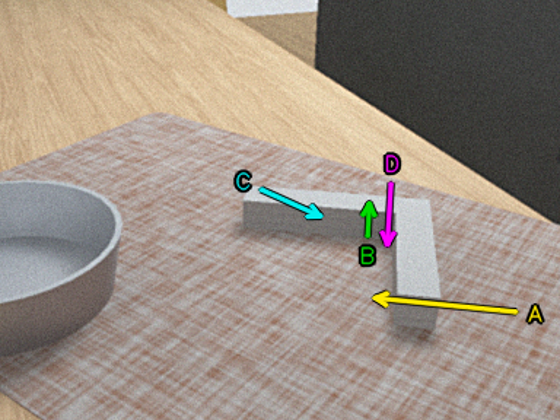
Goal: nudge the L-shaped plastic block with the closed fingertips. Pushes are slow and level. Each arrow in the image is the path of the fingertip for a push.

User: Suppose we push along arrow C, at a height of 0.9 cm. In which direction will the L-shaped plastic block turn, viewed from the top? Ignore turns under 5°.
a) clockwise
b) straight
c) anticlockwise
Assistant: c
